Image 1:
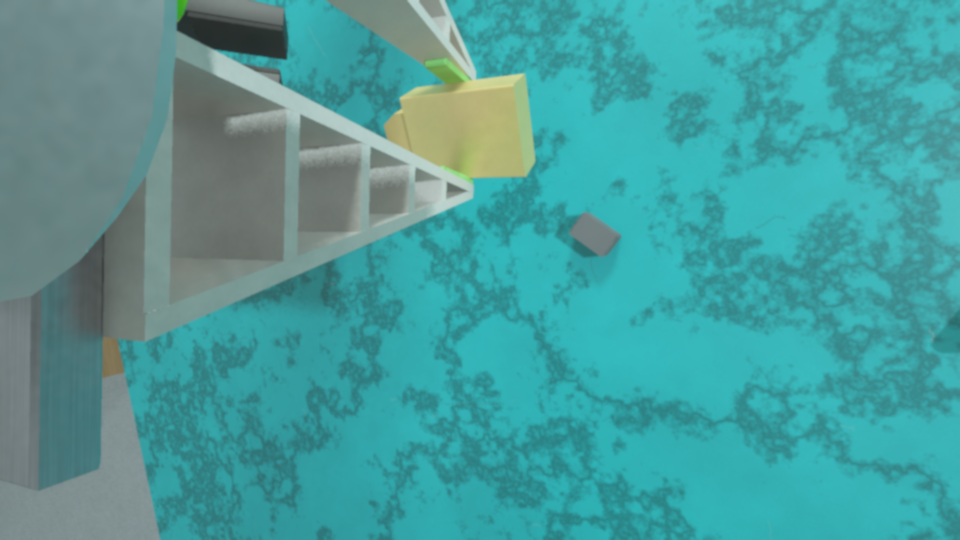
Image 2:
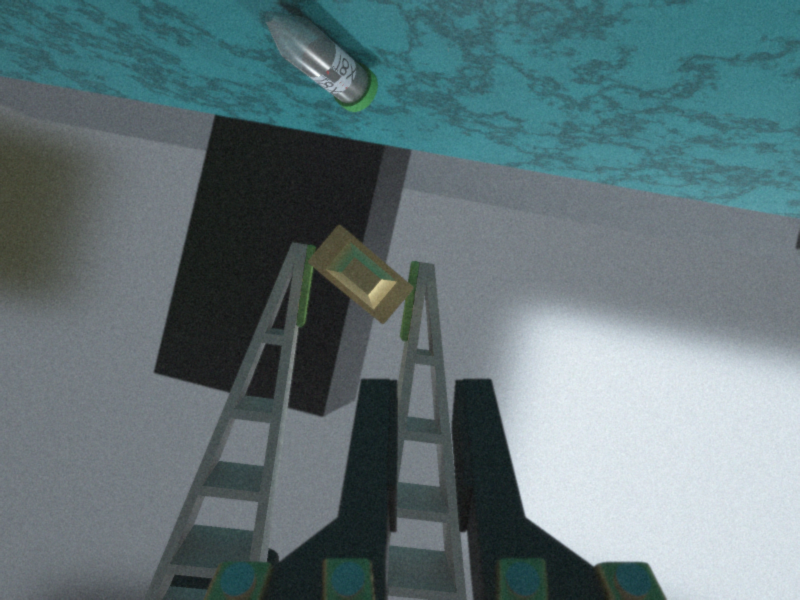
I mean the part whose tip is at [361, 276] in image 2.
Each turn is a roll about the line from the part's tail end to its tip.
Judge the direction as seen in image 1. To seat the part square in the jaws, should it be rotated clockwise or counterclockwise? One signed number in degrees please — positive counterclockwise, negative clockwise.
-32
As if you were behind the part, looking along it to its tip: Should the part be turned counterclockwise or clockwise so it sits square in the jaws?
clockwise
